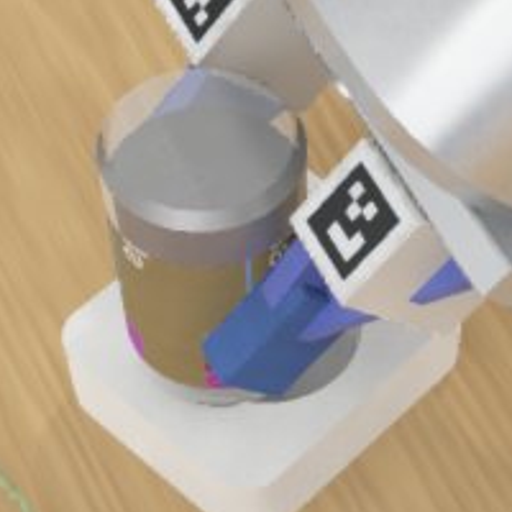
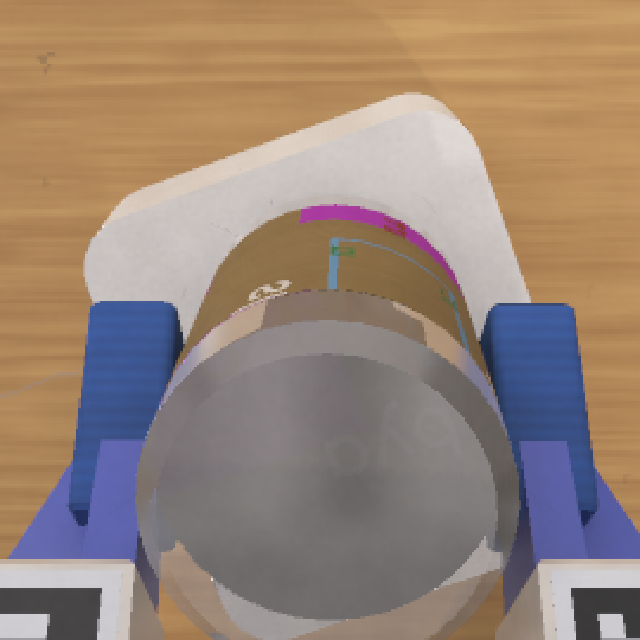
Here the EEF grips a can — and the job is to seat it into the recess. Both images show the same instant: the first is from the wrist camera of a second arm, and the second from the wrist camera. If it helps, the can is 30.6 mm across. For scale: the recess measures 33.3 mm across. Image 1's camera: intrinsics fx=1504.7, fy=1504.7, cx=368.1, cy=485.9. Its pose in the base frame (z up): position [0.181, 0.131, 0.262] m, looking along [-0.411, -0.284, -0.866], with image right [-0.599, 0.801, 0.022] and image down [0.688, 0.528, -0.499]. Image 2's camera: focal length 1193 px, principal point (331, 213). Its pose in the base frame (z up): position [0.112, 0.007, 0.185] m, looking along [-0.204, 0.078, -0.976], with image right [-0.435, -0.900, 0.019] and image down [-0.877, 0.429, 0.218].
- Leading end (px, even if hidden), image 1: (219, 338)
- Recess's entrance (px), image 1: (267, 324)
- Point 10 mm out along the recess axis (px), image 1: (265, 289)
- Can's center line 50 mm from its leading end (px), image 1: (202, 145)
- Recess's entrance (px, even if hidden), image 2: (330, 384)
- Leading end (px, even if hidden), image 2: (335, 315)
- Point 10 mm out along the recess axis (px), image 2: (331, 416)
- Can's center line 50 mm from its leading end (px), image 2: (327, 506)
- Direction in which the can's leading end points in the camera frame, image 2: [0.02, -0.22, 0.98]
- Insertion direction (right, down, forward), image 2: [-0.02, -0.22, 0.98]
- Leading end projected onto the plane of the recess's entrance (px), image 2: (335, 314)
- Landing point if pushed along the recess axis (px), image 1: (219, 340)

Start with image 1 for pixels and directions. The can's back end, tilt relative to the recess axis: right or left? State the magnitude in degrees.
Right, 1°

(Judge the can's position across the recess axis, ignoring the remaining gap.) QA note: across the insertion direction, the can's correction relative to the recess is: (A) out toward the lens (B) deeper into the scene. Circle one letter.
B

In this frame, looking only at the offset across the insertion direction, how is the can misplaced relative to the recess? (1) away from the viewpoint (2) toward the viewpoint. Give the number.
2

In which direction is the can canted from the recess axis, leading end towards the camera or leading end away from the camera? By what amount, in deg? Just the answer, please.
Away, 2°

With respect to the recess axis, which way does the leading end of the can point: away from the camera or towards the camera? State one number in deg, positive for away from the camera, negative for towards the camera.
2

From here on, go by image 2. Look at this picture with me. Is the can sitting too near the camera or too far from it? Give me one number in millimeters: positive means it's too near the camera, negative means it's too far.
+8.9 mm

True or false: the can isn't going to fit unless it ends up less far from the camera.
False
